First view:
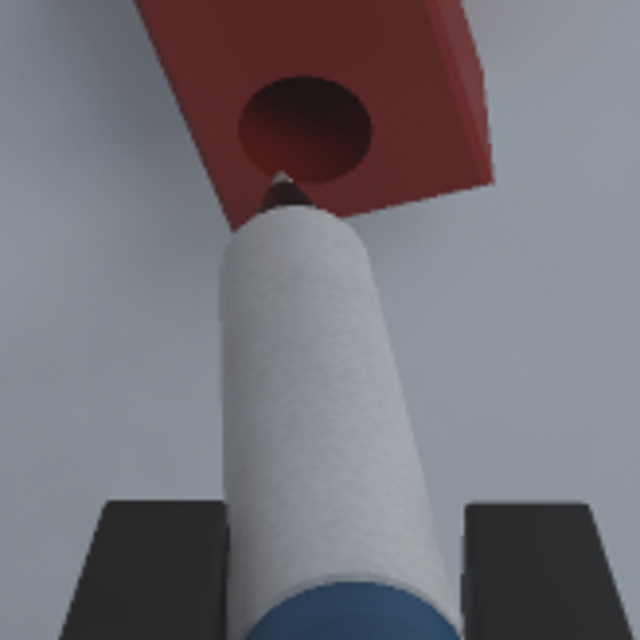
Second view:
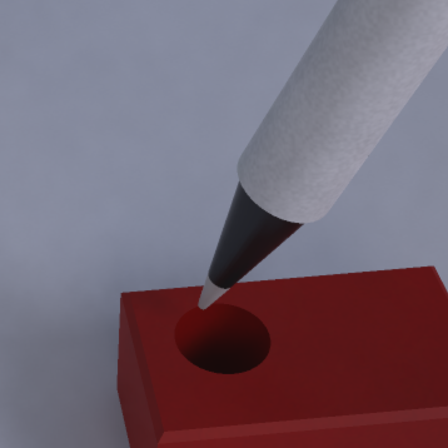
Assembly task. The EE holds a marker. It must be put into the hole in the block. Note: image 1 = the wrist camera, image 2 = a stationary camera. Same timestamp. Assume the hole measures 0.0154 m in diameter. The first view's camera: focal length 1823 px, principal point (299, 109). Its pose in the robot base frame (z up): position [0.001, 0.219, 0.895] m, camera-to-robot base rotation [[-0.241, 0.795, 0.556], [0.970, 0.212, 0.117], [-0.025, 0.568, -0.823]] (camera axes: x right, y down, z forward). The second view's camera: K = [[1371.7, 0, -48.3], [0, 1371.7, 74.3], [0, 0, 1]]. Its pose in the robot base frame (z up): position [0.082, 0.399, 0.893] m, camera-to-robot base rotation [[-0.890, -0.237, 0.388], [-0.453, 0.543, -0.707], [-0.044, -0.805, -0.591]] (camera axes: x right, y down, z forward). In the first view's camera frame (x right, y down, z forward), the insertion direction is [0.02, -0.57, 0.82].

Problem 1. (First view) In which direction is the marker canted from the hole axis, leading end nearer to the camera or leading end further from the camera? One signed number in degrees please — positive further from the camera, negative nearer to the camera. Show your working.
Leading end at (281, 178)
50 mm back along its center line: (305, 353)
If it were straight, that would be at (263, 505)
The difference has a component of 131.3 px nearer to the camera
At about 8.05 px/mm, that's 131.3 / 8.05 = 16.3 mm
Its rear end leans asin(16.3 / 50) = 19° that way, so its leading end points further from the camera
So: +19
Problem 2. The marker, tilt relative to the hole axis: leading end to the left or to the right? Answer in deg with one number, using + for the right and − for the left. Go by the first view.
-4
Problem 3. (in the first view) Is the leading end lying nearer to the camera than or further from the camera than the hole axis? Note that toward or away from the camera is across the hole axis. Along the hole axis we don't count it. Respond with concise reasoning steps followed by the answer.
The first view: leading end at (281, 178), hole at (305, 131)
The second view: leading end at (202, 305), hole at (222, 337)
Let g be the gap along the axis, d the offset away from the first view's camera, and s the offset to the right in the first view
s ≈ -2.4 mm
In the first view it looks 5.4 mm out along the axis: 0.58 g + 0.82 d + 0.01 s = 5.4
In the second view it looks -3.7 mm across the axis (right is positive): -1.0 d - 0.03 s = -3.7
Solving: g = 4.0 mm, d = 3.8 mm
So: further
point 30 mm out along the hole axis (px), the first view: (298, 302)
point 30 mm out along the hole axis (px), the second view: (237, 198)
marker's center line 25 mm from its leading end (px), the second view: (265, 210)
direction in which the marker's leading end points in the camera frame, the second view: [-0.26, 0.68, 0.68]
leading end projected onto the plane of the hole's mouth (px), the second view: (200, 323)
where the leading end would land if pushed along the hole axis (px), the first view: (282, 157)
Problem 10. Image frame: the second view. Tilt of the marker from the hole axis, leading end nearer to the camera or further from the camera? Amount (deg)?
5° further
